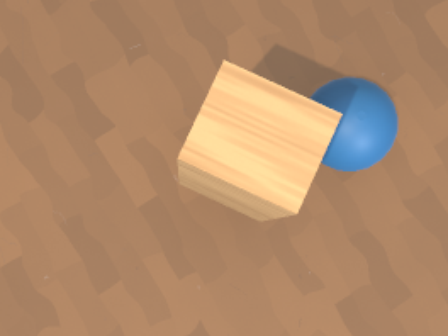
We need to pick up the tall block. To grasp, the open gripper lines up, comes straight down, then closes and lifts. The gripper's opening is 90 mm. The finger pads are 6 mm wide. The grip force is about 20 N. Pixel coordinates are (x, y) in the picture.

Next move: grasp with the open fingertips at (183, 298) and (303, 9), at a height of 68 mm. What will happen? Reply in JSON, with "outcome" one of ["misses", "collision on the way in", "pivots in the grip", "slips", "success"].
{"outcome": "success"}
